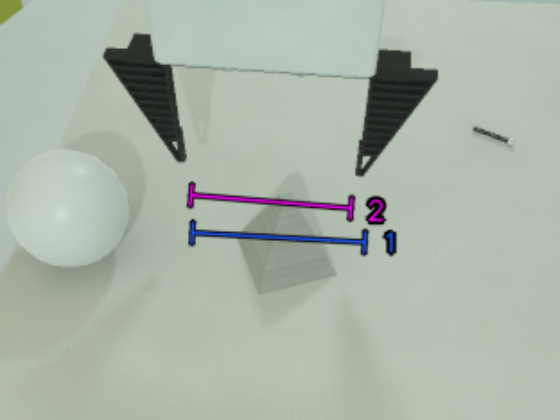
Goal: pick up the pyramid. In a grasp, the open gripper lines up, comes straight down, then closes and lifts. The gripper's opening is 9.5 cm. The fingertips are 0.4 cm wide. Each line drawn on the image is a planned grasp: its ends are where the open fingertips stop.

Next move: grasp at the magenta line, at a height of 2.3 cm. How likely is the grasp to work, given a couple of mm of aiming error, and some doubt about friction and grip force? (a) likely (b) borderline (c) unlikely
c
